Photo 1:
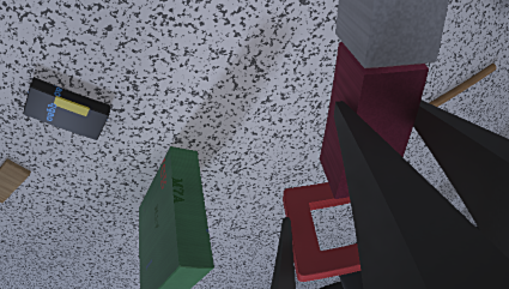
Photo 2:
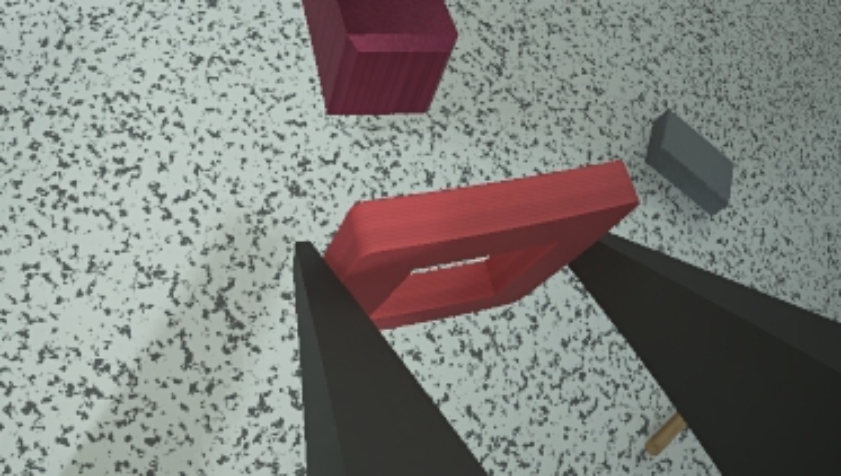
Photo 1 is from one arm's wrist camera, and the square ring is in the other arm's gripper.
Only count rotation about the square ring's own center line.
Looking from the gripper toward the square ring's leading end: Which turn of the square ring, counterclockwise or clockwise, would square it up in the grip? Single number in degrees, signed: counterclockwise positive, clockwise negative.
-2

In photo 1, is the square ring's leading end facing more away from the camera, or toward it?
toward

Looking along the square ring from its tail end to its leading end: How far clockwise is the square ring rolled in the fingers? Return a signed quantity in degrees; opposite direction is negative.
-2

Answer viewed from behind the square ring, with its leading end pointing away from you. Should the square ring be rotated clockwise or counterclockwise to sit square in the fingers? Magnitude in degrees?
clockwise, 2°
